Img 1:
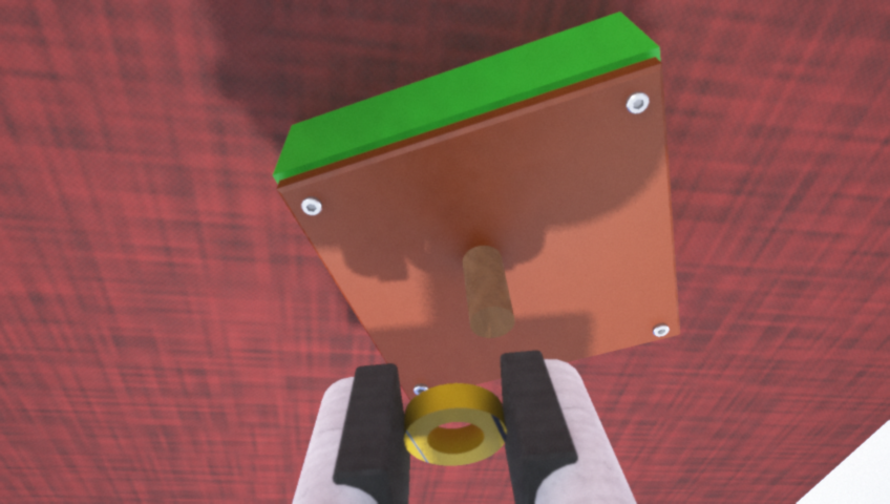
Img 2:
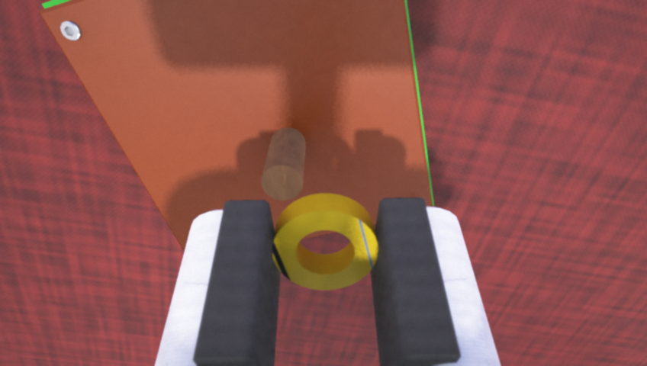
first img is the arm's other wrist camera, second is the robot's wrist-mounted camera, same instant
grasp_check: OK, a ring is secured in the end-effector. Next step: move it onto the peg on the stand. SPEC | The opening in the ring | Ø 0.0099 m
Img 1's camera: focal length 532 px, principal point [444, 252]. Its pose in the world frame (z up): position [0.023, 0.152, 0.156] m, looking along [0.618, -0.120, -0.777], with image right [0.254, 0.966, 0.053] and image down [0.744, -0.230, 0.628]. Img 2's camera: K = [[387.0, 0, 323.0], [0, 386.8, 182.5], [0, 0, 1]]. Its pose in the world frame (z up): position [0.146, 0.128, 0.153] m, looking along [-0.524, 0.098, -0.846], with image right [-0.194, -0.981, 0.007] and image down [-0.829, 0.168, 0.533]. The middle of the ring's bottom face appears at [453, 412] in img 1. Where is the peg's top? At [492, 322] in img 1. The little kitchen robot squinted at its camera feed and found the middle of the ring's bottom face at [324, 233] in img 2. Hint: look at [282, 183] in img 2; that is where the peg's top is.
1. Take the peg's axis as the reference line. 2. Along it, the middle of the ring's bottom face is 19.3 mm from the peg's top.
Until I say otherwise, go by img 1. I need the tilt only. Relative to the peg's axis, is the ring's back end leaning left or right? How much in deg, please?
0 degrees

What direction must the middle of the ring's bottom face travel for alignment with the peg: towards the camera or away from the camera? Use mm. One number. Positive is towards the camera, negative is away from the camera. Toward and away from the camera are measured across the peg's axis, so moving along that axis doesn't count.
+1

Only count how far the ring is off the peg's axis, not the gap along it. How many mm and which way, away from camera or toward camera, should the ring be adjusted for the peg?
1 mm toward the camera.
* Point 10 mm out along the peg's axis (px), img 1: [498, 361]
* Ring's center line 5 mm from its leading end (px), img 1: [455, 437]
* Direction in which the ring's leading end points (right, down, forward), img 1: [-0.05, -0.63, 0.78]
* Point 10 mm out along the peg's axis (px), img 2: [277, 210]
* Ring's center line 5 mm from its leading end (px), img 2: [325, 252]
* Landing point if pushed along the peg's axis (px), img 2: [324, 176]
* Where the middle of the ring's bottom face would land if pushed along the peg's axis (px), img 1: [447, 332]
